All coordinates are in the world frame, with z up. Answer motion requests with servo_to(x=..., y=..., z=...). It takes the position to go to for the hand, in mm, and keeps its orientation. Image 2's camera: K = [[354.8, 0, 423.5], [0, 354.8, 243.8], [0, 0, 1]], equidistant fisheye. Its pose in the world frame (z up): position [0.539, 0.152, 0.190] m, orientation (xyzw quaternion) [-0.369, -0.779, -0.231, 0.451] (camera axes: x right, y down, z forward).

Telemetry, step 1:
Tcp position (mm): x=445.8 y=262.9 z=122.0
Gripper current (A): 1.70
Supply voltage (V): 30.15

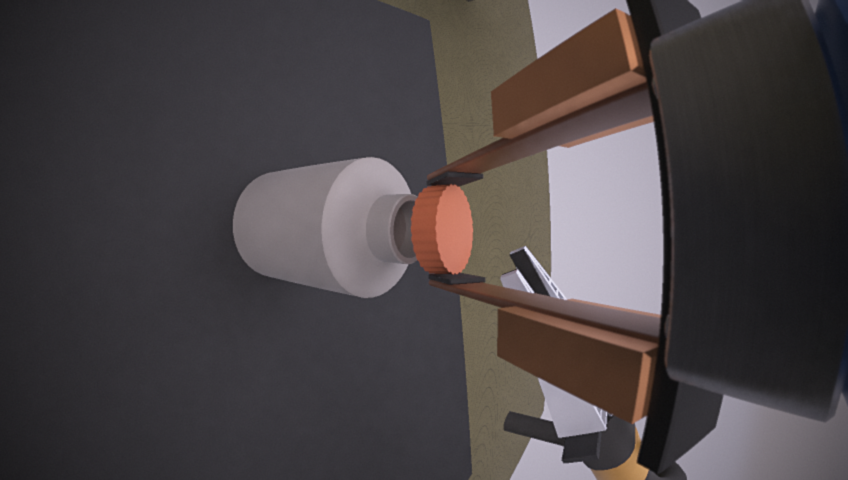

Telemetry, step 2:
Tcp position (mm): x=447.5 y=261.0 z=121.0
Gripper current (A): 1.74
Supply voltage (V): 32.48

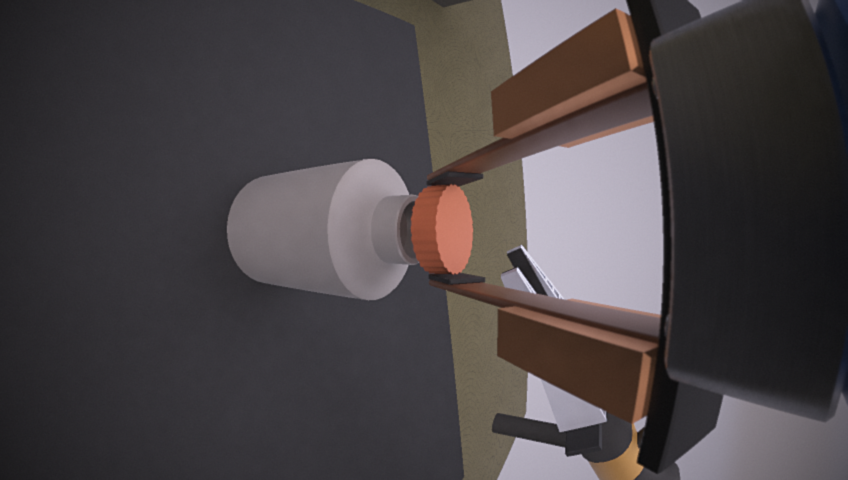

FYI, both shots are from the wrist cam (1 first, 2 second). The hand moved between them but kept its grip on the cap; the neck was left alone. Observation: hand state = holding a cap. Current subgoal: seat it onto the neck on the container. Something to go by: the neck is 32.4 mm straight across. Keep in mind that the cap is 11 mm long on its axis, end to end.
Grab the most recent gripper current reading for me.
1.74 A
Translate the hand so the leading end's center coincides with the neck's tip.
servo_to(x=448.2, y=260.2, z=112.2)
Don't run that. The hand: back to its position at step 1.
servo_to(x=445.8, y=262.9, z=122.0)
